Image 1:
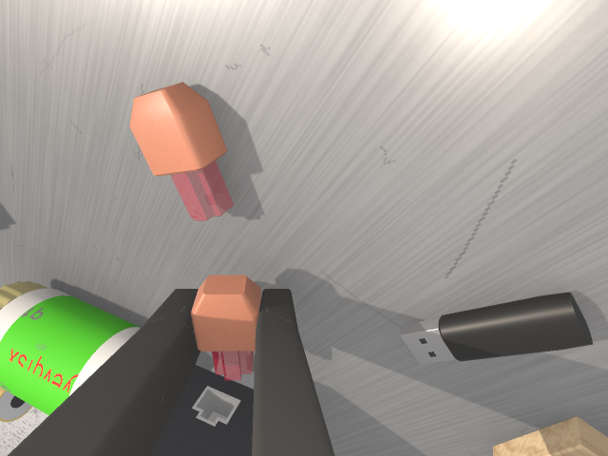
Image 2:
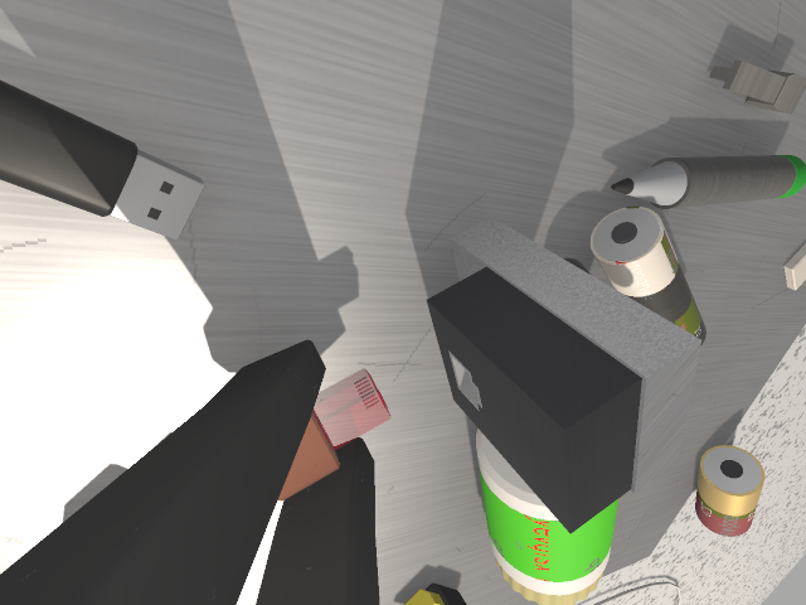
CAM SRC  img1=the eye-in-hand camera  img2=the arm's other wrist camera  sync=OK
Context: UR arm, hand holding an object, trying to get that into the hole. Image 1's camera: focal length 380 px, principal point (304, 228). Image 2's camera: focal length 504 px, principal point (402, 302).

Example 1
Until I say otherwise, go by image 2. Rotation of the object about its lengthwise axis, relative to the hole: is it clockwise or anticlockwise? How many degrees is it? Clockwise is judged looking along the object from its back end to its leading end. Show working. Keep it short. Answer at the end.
Across its leading end, its midline runs from (367, 371) to (388, 412)
Matched to the hole, that would run from (371, 376) to (384, 407)
So it's rolled about 24° anticlockwise
Answer: Anticlockwise, 24°
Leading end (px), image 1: (235, 366)
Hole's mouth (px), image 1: (216, 404)
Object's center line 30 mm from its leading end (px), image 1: (227, 298)
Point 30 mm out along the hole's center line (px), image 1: (204, 351)
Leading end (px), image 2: (378, 392)
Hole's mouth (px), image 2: (464, 381)
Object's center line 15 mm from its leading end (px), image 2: (320, 424)
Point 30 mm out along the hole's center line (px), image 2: (356, 446)
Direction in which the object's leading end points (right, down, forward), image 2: [0.87, -0.45, 0.20]
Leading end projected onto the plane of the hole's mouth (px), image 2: (448, 351)
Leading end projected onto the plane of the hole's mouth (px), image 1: (240, 399)

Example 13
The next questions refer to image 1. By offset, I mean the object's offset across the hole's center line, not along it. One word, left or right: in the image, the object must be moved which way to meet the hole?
left

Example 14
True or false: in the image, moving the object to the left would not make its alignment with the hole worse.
True

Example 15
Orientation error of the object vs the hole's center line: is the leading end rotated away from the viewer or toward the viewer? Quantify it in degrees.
Toward, 2°

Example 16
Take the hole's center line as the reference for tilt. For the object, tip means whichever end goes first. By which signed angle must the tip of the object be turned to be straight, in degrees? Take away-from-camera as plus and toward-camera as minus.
+2°
